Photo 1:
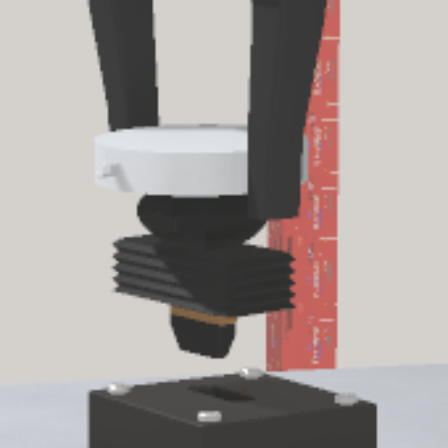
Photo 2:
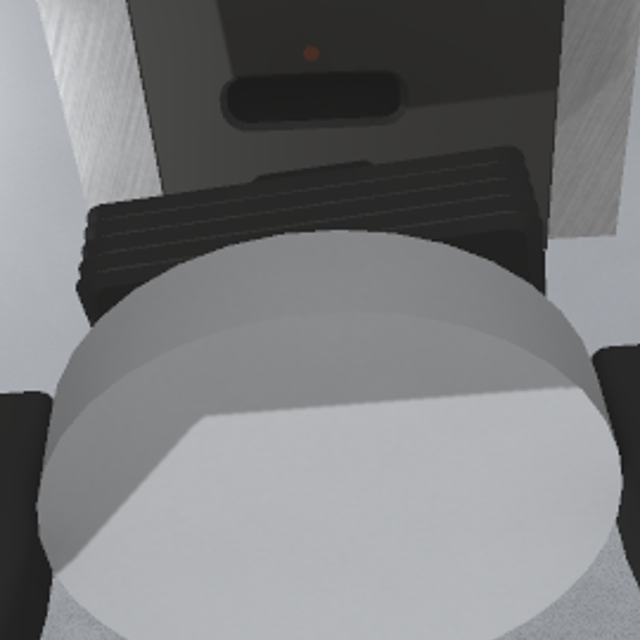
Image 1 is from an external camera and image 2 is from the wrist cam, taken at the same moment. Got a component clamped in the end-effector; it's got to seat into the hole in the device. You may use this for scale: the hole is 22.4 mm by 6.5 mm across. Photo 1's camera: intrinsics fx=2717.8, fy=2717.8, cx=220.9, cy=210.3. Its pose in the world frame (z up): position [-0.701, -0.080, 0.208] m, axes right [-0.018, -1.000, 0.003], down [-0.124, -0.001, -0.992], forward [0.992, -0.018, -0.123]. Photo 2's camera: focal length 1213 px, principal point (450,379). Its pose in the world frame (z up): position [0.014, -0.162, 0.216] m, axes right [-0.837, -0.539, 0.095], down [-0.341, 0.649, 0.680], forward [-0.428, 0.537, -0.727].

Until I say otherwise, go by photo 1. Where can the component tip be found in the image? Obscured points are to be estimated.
(203,352)
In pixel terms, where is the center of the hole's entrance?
(221,393)
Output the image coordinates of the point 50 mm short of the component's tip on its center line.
(201,155)
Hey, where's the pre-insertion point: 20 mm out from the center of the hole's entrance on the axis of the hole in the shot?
(221,315)
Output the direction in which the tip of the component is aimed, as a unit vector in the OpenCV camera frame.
[0.01, 0.99, 0.16]
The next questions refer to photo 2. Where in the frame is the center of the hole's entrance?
(315,100)
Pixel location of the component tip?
(315,182)
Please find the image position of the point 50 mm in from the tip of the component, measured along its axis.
(336,490)
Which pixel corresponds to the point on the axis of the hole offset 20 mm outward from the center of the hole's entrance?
(317,189)
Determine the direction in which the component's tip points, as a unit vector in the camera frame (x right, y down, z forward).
[-0.12, -0.70, 0.70]
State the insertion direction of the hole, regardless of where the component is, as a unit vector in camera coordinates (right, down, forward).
[-0.09, -0.68, 0.73]
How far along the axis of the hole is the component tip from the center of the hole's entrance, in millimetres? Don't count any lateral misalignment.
10.8 mm
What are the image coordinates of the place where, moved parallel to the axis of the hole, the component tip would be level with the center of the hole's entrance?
(314,135)
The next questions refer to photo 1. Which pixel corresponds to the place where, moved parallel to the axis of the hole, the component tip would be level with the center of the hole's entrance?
(203,395)
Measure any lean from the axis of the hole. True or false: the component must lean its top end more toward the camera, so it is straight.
False
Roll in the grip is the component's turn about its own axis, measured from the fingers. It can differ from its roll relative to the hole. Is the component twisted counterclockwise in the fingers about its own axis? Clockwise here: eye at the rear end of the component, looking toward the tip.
yes
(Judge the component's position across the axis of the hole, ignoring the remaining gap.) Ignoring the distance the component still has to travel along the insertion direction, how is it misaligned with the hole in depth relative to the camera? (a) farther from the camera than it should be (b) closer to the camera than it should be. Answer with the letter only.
b
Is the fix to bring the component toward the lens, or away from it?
Away from the lens, 2.4 mm.
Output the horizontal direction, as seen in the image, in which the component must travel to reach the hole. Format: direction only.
right
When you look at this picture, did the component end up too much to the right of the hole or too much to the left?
left
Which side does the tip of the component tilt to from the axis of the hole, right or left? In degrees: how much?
right, 1 deg
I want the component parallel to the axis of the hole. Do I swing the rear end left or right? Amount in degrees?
right, 1 deg
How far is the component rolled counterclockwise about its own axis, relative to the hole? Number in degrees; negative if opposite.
6
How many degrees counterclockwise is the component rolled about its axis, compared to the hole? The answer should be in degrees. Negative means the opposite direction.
6
